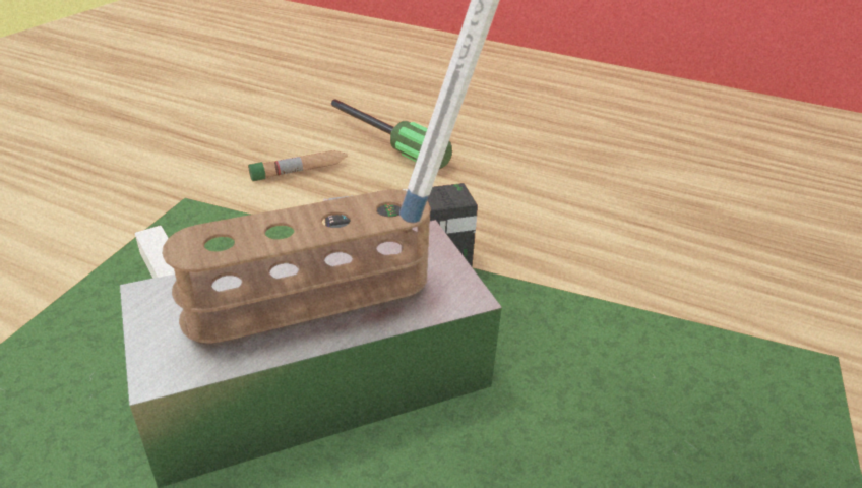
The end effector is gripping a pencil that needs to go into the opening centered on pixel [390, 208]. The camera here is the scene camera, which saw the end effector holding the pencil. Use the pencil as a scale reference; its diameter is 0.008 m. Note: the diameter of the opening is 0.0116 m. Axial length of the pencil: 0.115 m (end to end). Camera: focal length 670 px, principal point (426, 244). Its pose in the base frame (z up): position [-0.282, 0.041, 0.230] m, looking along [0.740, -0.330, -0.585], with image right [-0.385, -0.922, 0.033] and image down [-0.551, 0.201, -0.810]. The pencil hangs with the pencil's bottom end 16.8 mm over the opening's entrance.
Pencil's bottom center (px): (409, 218)
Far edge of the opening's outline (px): (390, 201)
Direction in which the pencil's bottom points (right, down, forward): [-0.30, 0.82, 0.49]
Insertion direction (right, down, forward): [-0.03, 0.81, 0.59]
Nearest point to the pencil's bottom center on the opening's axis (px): (390, 173)
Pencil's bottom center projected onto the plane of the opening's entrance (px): (408, 255)
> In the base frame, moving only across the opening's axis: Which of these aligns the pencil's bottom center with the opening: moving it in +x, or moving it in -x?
+x
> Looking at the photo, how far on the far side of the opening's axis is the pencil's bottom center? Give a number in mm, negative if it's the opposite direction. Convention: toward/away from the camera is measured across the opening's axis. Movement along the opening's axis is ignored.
-32.2
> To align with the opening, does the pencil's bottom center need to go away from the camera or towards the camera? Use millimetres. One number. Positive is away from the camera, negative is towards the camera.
32.2
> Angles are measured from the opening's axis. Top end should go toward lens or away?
toward
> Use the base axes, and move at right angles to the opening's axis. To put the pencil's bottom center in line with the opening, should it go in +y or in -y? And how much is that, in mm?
-y, 4.7 mm
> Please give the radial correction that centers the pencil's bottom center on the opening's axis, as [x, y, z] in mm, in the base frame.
[32.7, -4.7, 0.0]
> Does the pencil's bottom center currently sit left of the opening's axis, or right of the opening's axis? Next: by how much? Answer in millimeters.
Right, 7.4 mm
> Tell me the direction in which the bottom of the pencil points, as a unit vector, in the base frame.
[0.03, 0.28, -0.96]
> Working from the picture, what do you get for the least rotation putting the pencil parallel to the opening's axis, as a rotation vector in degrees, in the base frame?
[-16, 2, 0]
